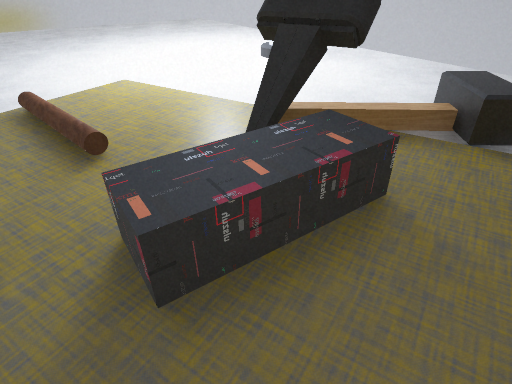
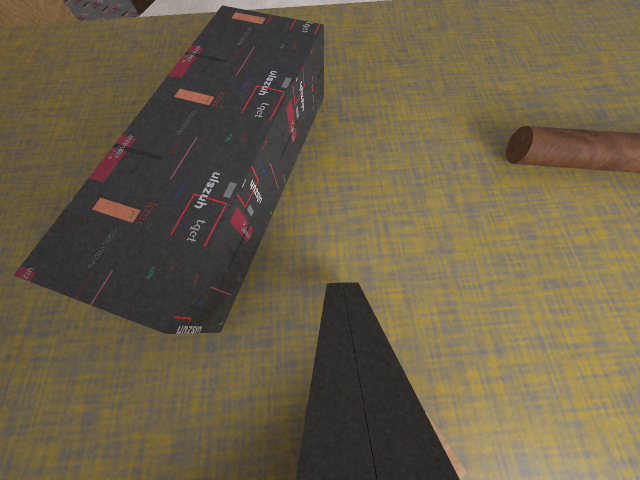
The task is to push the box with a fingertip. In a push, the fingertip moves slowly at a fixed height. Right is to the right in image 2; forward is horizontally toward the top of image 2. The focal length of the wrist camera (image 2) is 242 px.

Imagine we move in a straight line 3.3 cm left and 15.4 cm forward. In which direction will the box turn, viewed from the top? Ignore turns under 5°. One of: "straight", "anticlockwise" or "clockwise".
anticlockwise

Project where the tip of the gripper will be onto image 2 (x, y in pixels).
[291, 78]

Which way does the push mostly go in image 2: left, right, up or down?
up

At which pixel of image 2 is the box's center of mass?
[221, 156]
